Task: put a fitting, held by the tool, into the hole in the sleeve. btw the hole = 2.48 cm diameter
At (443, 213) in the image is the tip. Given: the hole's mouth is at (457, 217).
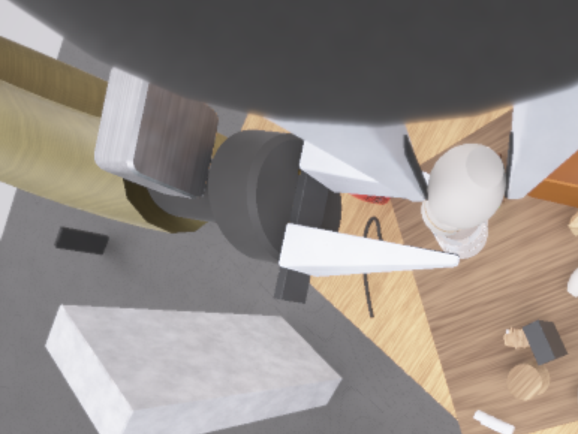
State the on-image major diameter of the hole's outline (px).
46
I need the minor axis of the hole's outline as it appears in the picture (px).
46
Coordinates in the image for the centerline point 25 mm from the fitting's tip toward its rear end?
(458, 196)
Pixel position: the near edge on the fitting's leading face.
(449, 234)
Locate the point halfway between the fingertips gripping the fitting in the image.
(466, 192)
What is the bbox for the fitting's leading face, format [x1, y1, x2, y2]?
[422, 191, 464, 235]
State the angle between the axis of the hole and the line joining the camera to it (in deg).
19
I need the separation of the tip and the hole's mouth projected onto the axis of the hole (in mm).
20.8
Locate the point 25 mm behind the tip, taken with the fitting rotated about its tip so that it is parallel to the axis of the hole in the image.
(435, 192)
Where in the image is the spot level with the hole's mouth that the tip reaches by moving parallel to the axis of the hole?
(448, 226)
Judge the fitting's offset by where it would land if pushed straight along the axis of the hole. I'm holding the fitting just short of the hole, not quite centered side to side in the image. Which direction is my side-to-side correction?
Rightward.
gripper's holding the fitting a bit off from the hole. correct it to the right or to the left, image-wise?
to the right
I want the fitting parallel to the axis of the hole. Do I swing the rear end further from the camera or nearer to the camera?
Further
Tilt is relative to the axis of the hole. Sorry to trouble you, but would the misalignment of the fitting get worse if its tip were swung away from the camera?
Yes
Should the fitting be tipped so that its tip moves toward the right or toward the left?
Its tip should move toward the right.
